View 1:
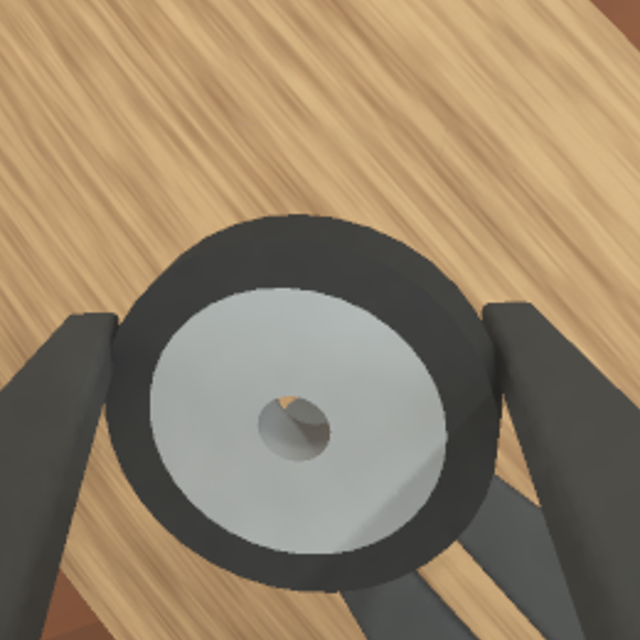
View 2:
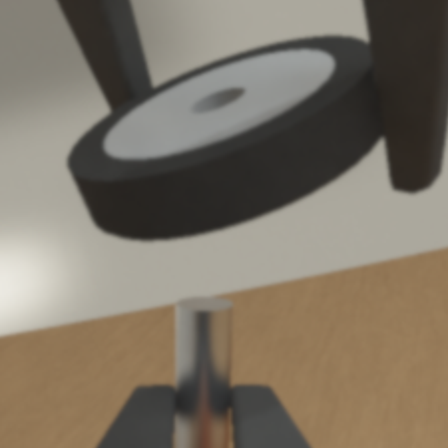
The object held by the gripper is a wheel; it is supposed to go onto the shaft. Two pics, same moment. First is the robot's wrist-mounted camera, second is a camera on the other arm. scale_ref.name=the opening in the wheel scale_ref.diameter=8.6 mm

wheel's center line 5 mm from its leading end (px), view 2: (228, 128)
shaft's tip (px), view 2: (204, 303)
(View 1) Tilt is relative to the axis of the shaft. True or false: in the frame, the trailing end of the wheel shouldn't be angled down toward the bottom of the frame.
True
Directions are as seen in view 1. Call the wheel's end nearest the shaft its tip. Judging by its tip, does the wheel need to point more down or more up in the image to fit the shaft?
down
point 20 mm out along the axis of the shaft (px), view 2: (206, 168)
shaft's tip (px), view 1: (309, 425)
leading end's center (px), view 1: (311, 393)
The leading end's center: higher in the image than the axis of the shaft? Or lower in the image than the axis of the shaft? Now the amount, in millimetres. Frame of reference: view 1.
5.0 mm higher
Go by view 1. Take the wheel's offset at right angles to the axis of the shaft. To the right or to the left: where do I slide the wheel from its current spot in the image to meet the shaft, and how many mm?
To the left, 2.2 mm
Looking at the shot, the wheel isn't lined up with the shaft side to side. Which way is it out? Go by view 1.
Right
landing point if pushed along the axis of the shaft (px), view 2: (237, 299)
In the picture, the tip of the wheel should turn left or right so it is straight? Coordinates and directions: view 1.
left
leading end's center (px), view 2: (240, 159)
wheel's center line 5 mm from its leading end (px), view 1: (302, 411)
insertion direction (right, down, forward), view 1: [0.08, 0.27, 0.96]
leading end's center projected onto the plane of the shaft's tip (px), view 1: (324, 390)
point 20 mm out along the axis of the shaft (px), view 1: (294, 432)
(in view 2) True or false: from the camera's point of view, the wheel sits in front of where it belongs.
False
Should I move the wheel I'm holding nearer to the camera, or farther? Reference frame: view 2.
I should move it nearer.
